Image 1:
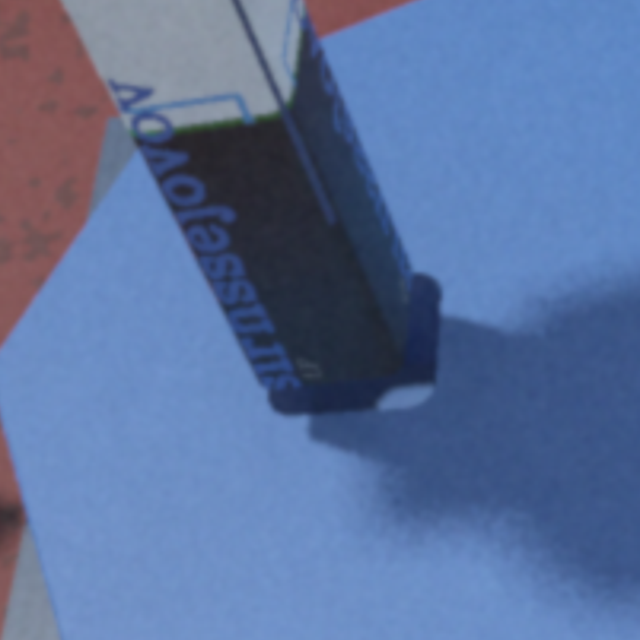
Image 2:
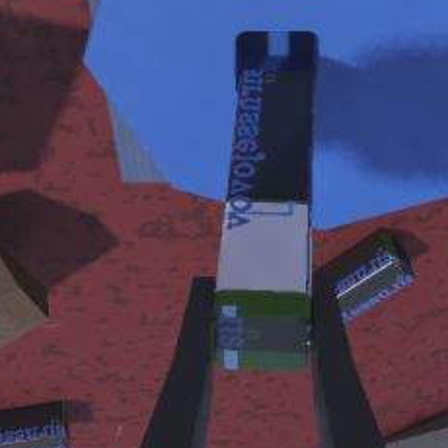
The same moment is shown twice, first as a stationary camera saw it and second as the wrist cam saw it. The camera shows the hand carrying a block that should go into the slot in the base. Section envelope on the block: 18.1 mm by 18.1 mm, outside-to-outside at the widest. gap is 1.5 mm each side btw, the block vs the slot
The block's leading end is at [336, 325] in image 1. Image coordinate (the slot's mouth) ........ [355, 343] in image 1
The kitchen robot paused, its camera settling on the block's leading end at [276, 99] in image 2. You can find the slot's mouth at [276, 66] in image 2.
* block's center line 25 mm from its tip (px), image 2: [272, 168]
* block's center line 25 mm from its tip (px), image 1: [272, 186]
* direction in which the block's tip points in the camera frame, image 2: [0.05, -0.75, 0.66]
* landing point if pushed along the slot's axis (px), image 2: [276, 78]
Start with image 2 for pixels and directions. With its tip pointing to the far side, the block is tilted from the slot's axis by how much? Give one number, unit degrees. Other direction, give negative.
+1
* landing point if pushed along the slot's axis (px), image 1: [353, 368]
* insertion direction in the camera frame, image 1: [0.22, 0.64, 0.74]
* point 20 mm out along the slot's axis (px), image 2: [277, 118]
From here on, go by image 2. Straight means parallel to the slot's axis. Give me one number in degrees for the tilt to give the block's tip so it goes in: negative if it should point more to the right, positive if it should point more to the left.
+3°
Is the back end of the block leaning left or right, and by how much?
Left, 3°
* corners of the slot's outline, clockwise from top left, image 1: [281, 284], [443, 270], [434, 405], [264, 418]
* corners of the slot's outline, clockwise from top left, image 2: [233, 30], [320, 30], [316, 98], [235, 98]
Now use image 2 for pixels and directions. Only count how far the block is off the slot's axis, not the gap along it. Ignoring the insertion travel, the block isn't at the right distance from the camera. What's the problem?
It's too far from the camera.
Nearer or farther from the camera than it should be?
farther
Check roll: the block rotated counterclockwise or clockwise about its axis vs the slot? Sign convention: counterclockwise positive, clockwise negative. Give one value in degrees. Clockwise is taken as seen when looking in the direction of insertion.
0
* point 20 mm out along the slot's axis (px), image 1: [315, 239]
